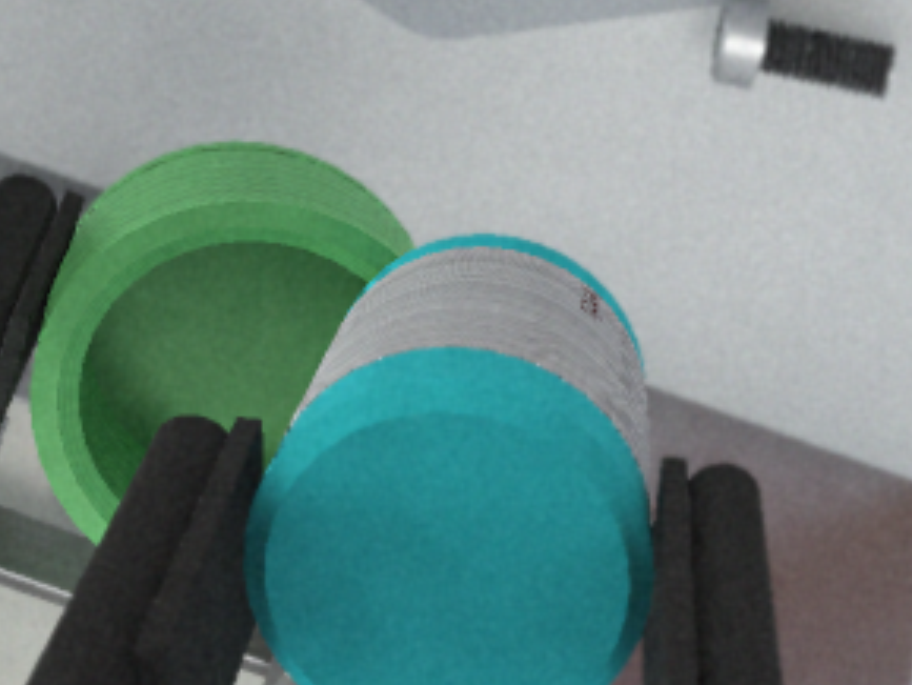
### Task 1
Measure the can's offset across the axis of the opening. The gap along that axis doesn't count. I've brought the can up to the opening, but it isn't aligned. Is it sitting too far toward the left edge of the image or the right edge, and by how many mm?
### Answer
The right edge, 24.5 mm
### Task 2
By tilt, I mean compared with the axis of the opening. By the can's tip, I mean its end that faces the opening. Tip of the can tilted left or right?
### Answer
Right
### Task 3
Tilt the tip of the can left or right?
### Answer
Left
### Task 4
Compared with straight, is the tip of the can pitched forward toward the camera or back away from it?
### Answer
The tip is pitched back away from the camera.
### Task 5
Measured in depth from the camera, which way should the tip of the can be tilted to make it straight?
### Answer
Toward the camera
